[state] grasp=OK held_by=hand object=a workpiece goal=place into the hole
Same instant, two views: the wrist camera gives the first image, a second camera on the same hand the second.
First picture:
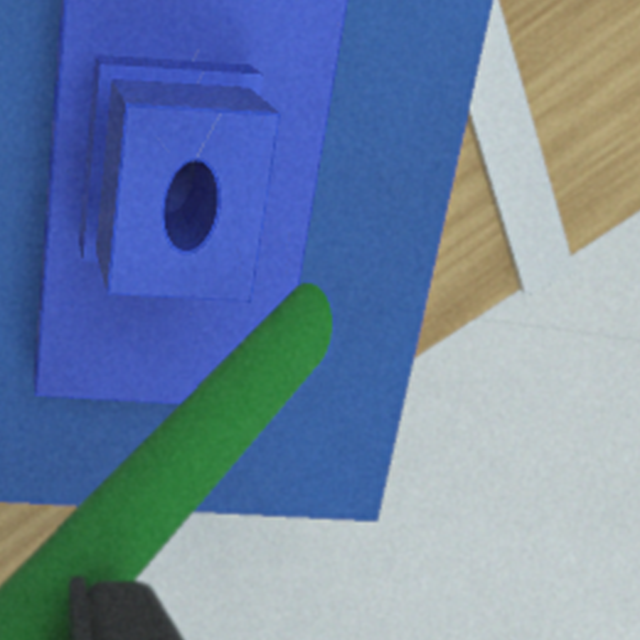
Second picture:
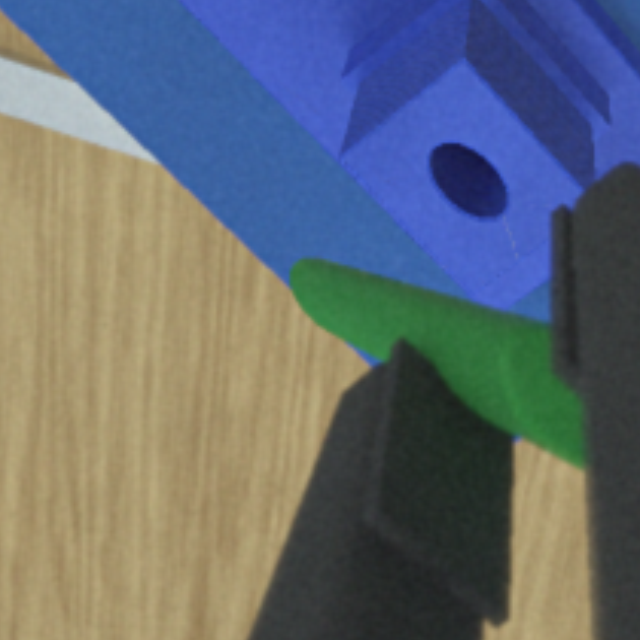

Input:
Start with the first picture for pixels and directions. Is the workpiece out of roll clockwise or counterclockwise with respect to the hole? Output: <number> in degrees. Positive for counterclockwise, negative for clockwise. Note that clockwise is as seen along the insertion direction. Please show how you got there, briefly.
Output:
Across its tip, its midline runs from (284, 322) to (328, 330)
Matched to the hole, that would run from (284, 321) to (328, 332)
So it's rolled about 3° counterclockwise
Final answer: 3
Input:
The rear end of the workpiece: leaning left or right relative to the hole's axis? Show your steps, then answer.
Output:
Tip at (306, 326)
50 mm back along its center line: (146, 502)
If it were straight, that would be at (415, 484)
The difference has a component of 250.1 px left
At about 10.07 px/mm, that's 250.1 / 10.07 = 24.8 mm
Its rear end leans asin(24.8 / 50) = 30° that way, so its tip points right
Final answer: Left
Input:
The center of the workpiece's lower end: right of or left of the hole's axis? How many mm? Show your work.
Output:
Tip at (306, 326), hole at (191, 207)
Gap along the axis ≈ 28.5 mm
Pushed straight in, it lands at (266, 269)
Its miss has a component of 80.8 px right
Scale that way ≈ 6.77 px/mm
Offset = 80.8 / 6.77 = 11.9 mm
Final answer: Right, 11.9 mm
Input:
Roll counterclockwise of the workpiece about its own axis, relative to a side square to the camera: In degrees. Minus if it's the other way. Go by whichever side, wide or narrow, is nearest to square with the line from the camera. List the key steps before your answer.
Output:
Across its tip, its midline runs from (284, 322) to (328, 330)
Square to the camera, that would run from (289, 311) to (323, 342)
So it's rolled about 34° counterclockwise
Final answer: 34
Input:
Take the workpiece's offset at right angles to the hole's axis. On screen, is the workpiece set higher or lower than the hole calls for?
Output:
lower
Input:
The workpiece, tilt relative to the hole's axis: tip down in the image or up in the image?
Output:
Up
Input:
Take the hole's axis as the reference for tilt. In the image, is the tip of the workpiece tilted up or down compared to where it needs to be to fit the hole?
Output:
up
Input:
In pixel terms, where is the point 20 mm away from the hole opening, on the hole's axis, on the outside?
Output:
(210, 240)
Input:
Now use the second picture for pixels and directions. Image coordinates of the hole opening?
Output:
(468, 182)
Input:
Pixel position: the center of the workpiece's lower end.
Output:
(332, 298)
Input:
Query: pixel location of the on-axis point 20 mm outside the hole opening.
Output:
(461, 253)
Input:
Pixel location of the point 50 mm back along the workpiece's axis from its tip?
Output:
(426, 337)
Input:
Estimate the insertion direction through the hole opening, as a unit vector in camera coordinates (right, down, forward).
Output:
[0.00, -0.48, 0.88]
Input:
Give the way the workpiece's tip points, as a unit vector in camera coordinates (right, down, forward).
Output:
[-0.29, -0.05, 0.95]
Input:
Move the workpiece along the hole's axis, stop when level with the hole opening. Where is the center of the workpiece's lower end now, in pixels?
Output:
(357, 192)
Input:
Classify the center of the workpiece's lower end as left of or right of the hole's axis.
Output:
Left
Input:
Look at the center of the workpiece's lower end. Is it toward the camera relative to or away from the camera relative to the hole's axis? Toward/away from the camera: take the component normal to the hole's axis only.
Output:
Away
